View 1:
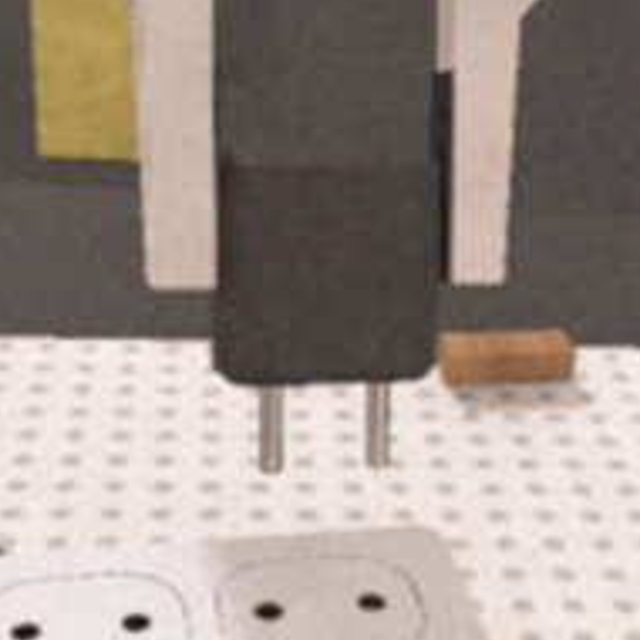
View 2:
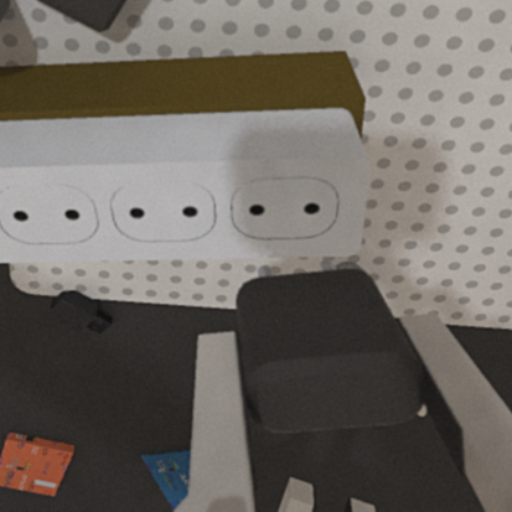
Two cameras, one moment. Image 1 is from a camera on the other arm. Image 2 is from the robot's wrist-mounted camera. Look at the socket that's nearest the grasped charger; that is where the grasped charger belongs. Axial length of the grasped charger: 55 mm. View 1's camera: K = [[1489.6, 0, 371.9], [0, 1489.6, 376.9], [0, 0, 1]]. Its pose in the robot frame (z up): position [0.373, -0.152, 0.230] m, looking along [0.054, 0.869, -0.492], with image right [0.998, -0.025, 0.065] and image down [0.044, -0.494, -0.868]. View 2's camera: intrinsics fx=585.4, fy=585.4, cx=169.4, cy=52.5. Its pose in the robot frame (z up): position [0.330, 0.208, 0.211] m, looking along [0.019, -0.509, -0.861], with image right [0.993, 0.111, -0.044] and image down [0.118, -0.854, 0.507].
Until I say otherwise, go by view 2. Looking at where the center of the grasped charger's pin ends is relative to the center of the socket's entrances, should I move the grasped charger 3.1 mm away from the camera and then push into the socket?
Not yet. Swing the grasped charger's tail end 4.4° left and 20.8° away from the camera, pivoting on its leading end. Roll it 3.7° clockwise, as seen from its tail end. Then make that move, and slide it straight in.
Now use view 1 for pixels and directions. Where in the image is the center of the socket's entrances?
[320, 606]
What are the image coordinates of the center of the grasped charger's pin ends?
[324, 470]
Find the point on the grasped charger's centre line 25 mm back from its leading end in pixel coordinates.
[325, 327]
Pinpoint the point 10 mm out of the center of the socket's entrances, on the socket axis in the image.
[323, 562]
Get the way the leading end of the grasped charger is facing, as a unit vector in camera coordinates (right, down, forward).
[-0.01, 0.99, 0.15]
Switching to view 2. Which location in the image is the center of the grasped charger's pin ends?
[295, 267]
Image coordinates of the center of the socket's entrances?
[284, 209]
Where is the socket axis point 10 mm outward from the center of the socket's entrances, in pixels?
[287, 231]
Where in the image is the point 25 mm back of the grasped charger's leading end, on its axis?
[311, 317]
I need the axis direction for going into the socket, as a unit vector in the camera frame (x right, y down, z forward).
[0.04, -0.51, 0.86]
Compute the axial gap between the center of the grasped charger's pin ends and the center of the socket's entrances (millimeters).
27.5
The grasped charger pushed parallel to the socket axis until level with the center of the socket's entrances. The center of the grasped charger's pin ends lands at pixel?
[284, 202]
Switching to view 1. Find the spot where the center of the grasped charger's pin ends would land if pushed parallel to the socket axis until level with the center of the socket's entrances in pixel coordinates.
[317, 596]
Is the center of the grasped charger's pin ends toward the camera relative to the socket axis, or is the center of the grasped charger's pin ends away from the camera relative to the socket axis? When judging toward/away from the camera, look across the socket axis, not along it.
away
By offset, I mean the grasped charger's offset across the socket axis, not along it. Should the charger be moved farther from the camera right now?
No
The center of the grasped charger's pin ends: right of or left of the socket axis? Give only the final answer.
left
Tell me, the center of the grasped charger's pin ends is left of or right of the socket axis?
left
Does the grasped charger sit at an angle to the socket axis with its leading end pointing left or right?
right
